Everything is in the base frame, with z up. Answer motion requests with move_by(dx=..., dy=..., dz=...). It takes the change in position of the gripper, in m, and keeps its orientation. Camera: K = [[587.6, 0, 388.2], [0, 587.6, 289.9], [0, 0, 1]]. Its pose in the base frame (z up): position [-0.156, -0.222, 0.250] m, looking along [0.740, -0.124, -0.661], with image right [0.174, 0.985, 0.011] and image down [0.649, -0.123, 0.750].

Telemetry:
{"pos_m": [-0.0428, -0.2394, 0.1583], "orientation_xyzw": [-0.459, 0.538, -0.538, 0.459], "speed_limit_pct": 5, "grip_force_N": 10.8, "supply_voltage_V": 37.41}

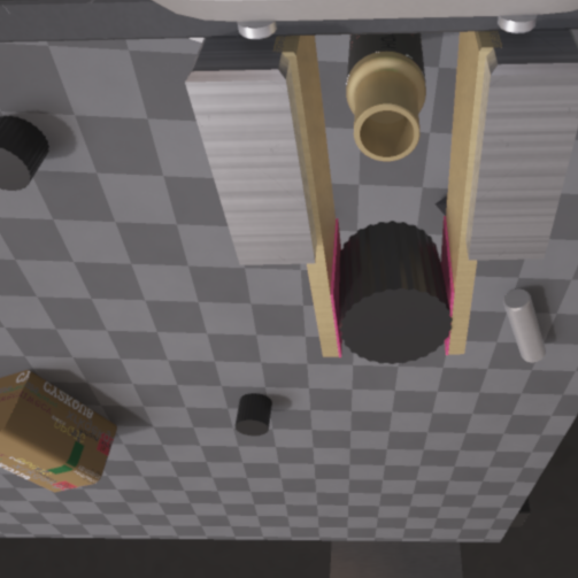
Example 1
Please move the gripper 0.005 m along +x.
move_by(dx=0.0050, dy=0.0000, dz=0.0000)
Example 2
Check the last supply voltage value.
37.41 V
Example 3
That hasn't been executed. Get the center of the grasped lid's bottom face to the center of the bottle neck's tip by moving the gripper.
move_by(dx=-0.0026, dy=0.0005, dz=-0.0500)
